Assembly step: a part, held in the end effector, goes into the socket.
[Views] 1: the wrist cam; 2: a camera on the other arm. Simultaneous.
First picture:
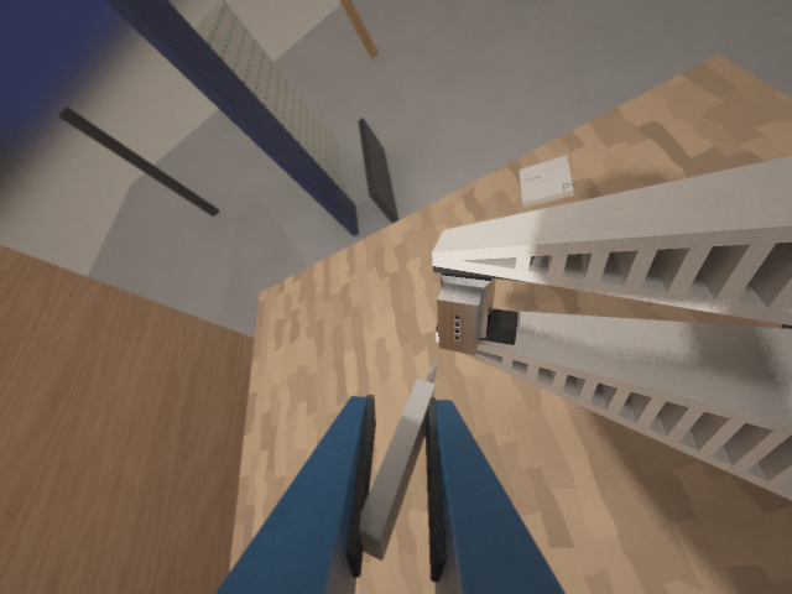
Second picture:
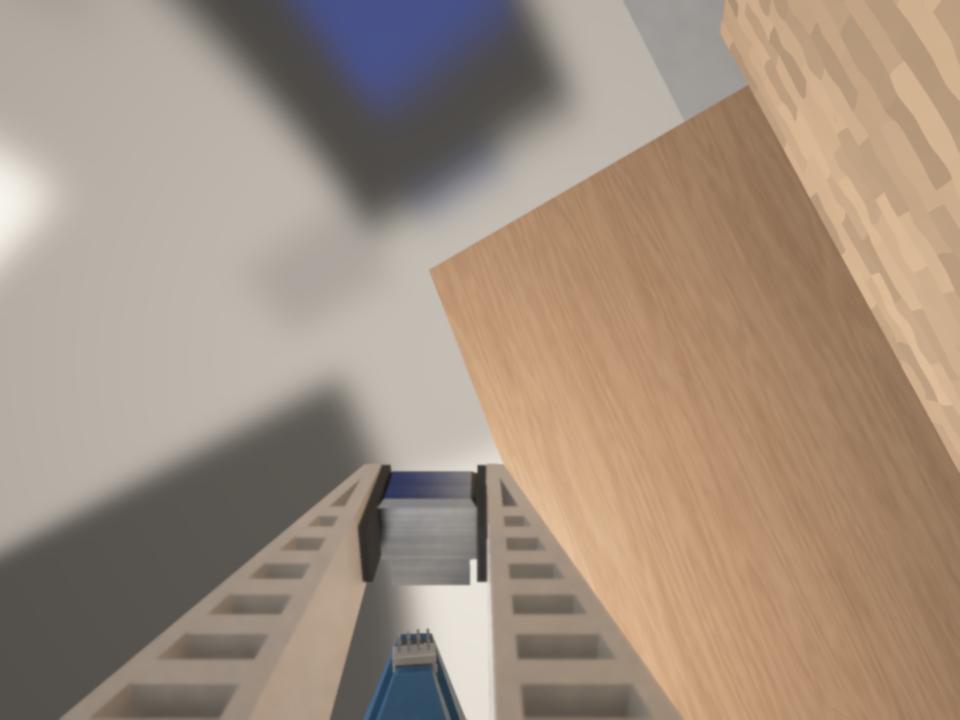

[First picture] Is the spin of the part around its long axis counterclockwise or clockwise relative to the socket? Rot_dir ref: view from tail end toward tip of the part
clockwise
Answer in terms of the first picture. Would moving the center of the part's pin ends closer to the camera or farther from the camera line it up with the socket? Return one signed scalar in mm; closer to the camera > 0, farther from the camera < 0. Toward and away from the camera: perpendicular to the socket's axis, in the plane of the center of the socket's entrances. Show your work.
The first picture: tip at [434, 371], socket at [456, 328]
The second picture: tip at [412, 630], socket at [433, 568]
Let g be the gap along the axis, d the offset away from the first picture's camera, and s the offset to the right in the first picture
s ≈ -1.4 mm
In the first picture it looks 10.1 mm out along the axis: 0.71 g + 0.71 d + 0.01 s = 10.1
In the second picture it looks -6.0 mm across the axis (right is positive): 0.99 d + 0.12 s = -6.0
Solving: g = 20.1 mm, d = -5.9 mm
Final answer: -5.9
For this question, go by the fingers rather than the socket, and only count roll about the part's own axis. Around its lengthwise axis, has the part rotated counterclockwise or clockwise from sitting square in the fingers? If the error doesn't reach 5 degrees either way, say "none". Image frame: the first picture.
none
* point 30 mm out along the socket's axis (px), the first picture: [422, 427]
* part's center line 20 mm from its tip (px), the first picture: [400, 462]
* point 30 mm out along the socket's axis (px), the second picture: [437, 658]
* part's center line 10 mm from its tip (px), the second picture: [414, 659]
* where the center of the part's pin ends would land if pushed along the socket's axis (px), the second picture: [408, 568]
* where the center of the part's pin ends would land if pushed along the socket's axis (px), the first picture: [457, 311]
